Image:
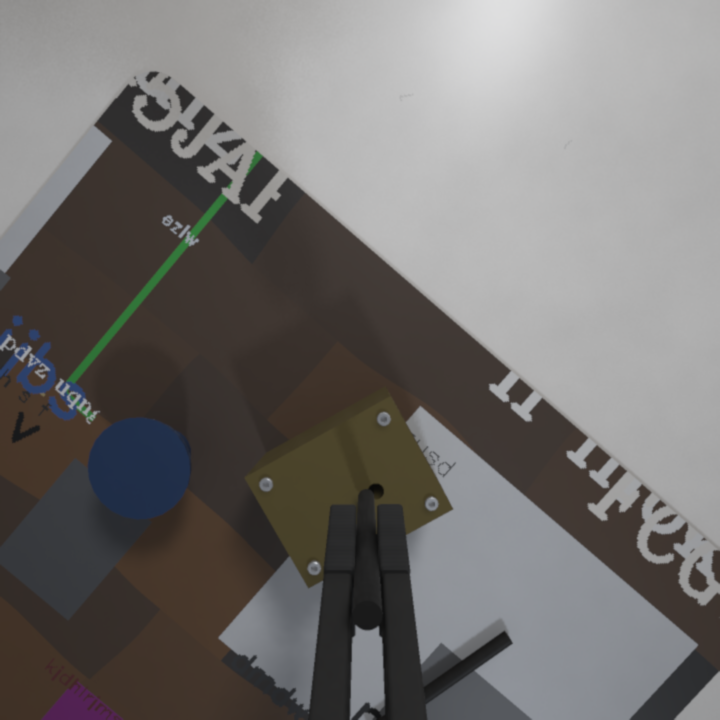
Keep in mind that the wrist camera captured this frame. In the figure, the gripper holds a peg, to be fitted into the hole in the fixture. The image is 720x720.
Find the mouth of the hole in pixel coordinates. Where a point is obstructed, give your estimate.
(375, 491)
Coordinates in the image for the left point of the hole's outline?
(367, 491)
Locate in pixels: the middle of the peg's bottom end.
(366, 497)
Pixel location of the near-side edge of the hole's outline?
(375, 483)
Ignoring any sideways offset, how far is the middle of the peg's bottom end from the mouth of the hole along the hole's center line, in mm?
3 mm
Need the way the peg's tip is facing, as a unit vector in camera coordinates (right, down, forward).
[0.01, 0.00, 1.00]
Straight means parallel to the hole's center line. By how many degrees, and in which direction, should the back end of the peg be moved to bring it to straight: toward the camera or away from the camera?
2.3°, away from the camera
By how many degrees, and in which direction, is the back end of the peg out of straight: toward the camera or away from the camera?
2.3°, toward the camera
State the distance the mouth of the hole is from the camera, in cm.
16.0 cm
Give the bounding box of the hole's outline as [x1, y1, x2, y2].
[367, 483, 384, 499]
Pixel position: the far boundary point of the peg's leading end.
(366, 505)
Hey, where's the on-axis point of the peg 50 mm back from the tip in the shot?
(366, 565)
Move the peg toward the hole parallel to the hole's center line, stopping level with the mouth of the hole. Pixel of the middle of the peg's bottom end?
(366, 494)
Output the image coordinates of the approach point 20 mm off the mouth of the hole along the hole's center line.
(377, 513)
